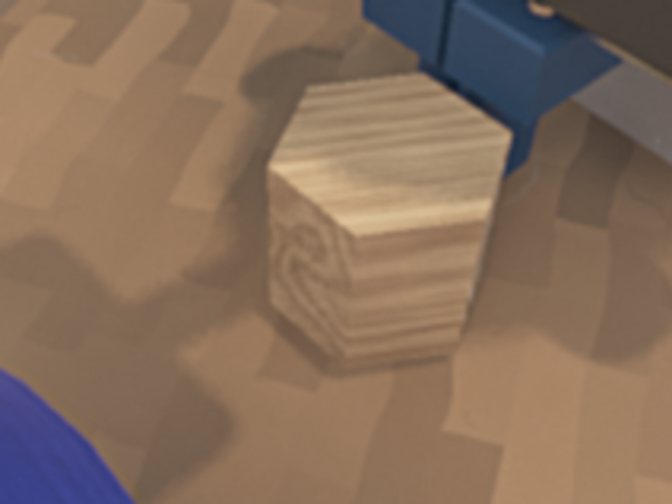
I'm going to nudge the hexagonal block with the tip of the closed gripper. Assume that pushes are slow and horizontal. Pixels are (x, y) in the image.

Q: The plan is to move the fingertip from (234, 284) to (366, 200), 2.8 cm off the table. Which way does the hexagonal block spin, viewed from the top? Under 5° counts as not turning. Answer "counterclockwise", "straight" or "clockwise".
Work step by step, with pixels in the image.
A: In the image, it goes mostly right.
The center of mass is at (383, 222). Projected to the push's height, it's at (387, 188).
The push's line passes through the center of mass.
Pushing right, through the center of mass, slides it with almost no turn.
Answer: straight
